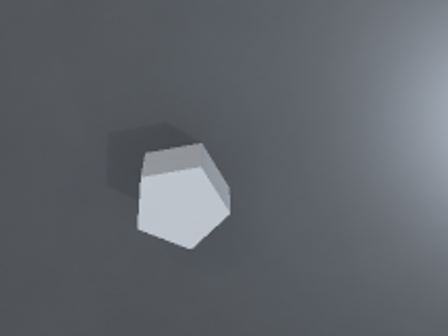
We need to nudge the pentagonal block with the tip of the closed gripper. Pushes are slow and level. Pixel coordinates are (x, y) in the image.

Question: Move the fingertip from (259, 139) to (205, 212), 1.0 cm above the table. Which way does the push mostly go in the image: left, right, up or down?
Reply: down

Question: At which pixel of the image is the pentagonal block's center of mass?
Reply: (181, 195)

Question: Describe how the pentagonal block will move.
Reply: It slides, and turns clockwise by about 40° (seen from above).
